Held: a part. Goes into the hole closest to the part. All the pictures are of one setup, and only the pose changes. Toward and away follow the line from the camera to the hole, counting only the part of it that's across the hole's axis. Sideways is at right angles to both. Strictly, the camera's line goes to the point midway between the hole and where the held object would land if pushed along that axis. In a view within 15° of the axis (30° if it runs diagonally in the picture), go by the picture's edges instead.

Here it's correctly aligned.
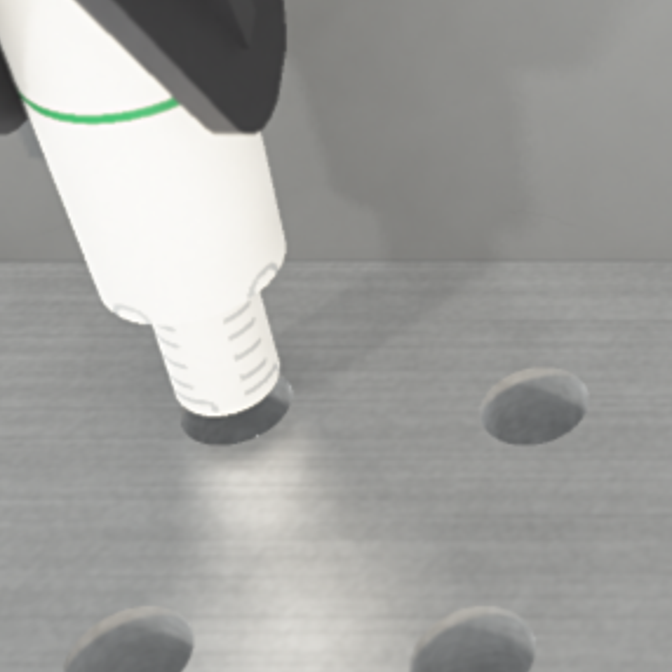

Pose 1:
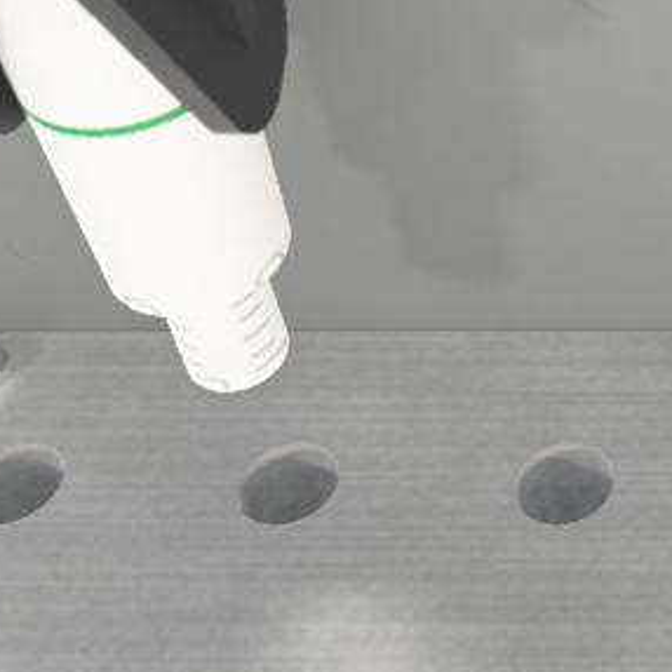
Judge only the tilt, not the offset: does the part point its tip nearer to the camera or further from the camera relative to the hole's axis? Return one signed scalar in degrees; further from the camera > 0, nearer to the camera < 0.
1
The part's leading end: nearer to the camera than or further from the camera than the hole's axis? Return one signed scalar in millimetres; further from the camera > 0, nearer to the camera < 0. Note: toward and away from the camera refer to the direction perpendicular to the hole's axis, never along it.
0.0

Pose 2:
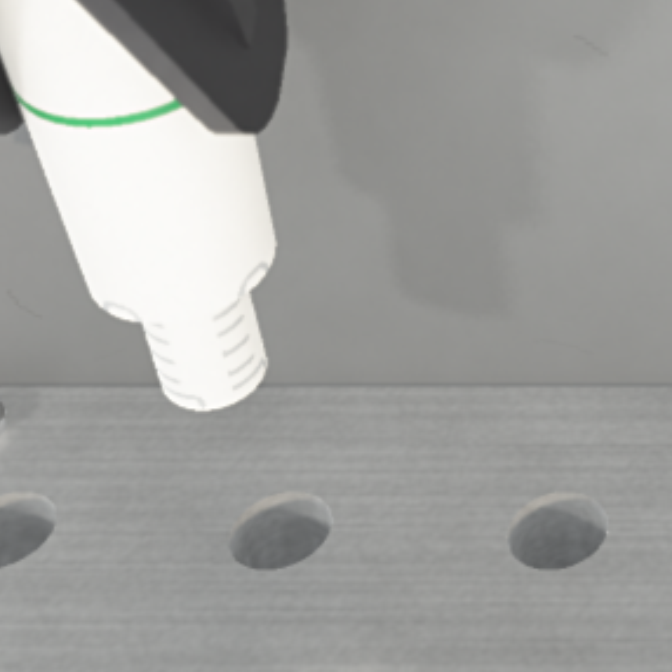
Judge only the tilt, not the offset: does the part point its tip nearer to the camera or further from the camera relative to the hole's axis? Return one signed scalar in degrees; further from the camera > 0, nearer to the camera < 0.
2
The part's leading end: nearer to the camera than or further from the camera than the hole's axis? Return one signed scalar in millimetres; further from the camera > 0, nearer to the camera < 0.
-0.6

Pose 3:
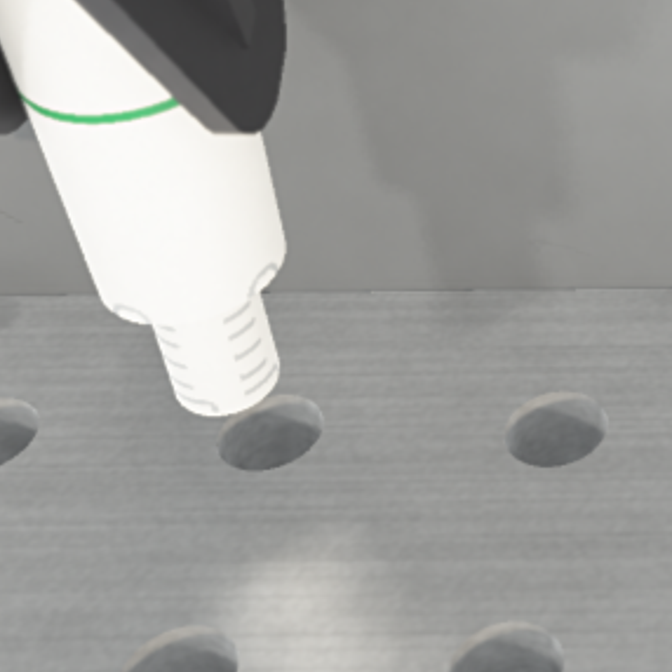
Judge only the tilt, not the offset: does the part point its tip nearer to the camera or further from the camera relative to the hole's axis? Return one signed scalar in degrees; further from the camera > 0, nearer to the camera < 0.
0
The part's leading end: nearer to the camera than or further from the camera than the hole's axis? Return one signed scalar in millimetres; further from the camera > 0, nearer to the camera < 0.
-3.2

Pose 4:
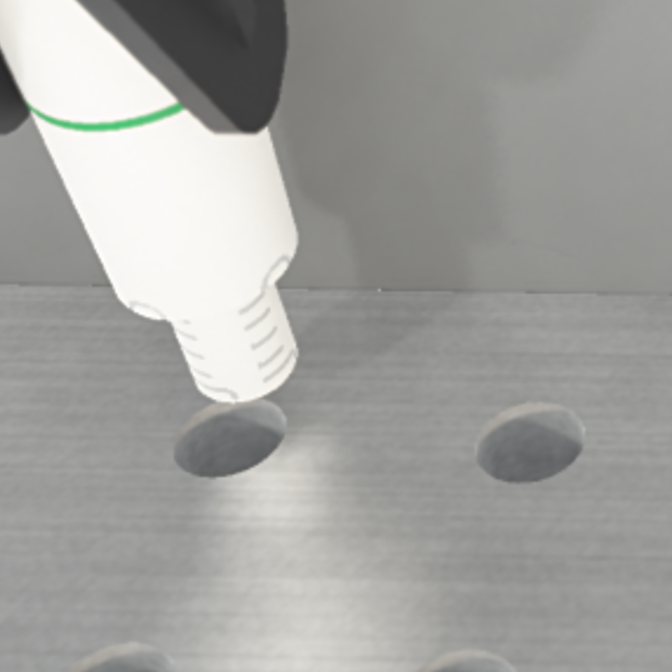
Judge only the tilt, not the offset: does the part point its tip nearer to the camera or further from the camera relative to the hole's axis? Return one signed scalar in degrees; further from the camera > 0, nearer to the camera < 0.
3
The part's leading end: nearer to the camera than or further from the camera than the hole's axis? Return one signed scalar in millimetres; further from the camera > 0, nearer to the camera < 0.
3.6

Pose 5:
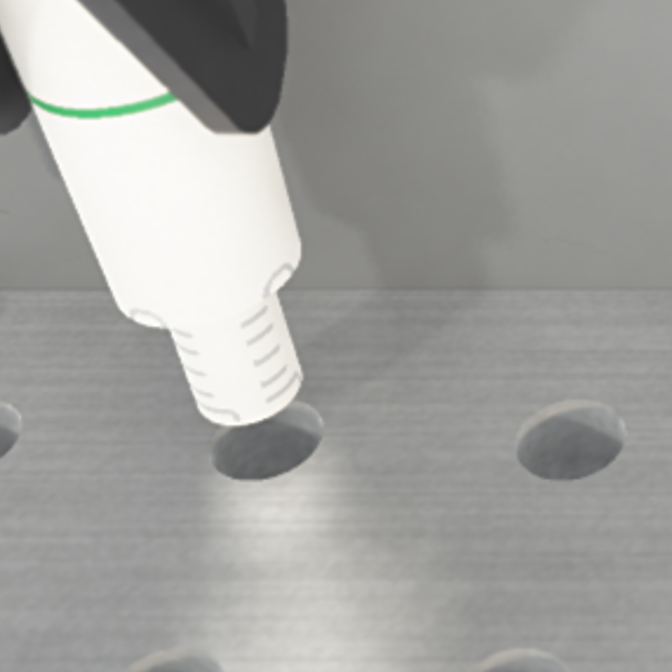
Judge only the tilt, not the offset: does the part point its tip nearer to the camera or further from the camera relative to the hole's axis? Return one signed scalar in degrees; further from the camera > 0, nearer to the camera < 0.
-4
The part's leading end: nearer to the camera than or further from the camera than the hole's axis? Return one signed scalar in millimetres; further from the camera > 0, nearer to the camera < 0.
2.6

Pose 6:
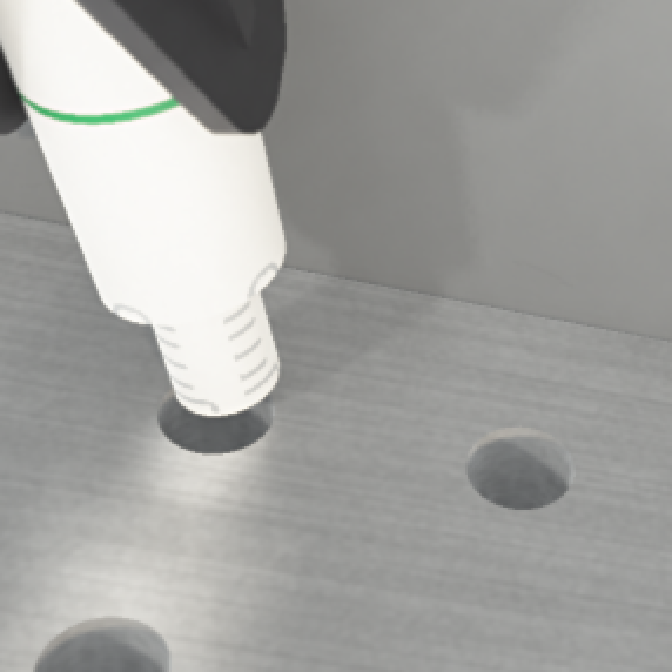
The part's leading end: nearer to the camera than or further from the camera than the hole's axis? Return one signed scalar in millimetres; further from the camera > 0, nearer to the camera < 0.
2.4

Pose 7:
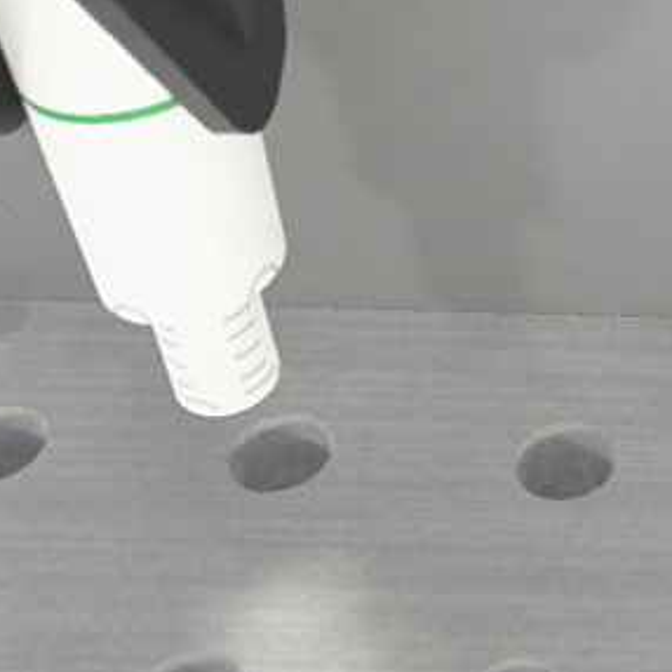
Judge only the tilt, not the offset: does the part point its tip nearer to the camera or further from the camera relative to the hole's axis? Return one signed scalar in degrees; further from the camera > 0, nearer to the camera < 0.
-2
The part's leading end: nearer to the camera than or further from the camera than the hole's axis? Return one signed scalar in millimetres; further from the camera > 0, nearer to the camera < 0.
-1.8
